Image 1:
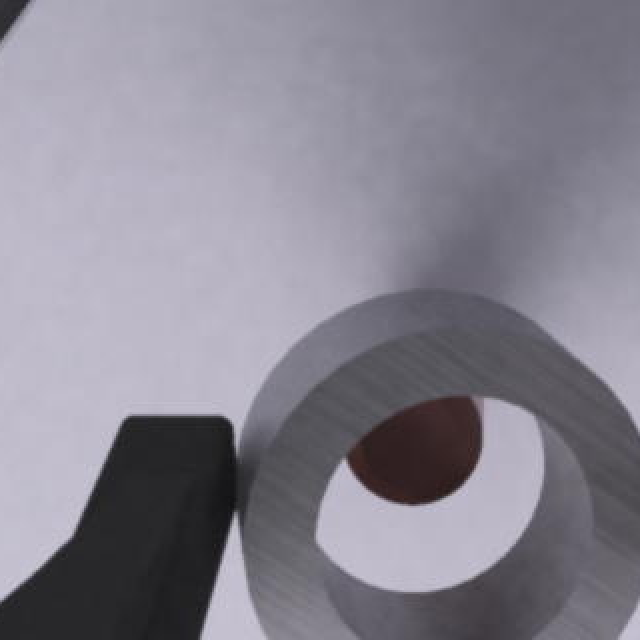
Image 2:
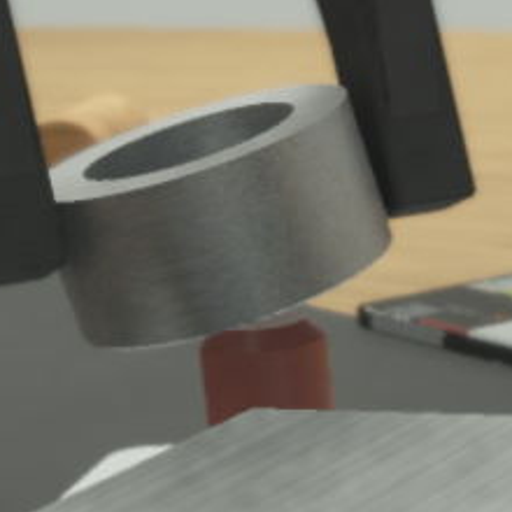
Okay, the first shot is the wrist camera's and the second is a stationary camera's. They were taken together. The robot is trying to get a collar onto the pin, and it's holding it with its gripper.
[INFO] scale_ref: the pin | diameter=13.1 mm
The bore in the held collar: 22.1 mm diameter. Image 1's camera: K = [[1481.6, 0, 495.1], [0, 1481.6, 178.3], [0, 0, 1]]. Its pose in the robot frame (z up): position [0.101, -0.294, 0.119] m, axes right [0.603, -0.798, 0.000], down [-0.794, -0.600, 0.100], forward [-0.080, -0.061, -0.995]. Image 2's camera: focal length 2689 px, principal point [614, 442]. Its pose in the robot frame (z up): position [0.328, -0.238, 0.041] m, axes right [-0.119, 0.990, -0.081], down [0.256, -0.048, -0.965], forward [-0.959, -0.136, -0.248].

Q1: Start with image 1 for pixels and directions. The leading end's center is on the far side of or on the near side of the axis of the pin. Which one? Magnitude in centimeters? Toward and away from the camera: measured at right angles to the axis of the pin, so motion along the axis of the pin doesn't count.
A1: Far side, 0.14 cm

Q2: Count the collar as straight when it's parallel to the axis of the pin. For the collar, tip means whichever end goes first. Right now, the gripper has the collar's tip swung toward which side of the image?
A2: Left

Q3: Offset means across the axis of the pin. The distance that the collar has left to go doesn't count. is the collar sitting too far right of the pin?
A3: yes

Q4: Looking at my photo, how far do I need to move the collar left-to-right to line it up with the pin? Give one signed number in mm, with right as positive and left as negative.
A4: -1.5 mm
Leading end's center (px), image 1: [423, 472]
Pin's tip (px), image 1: [411, 442]
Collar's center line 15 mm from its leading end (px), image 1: [455, 530]
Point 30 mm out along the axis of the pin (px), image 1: [387, 560]
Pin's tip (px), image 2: [260, 320]
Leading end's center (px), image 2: [238, 285]
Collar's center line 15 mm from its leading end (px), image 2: [190, 146]
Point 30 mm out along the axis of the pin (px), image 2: [226, 24]
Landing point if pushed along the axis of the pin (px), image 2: [242, 320]
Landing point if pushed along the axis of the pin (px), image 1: [425, 460]
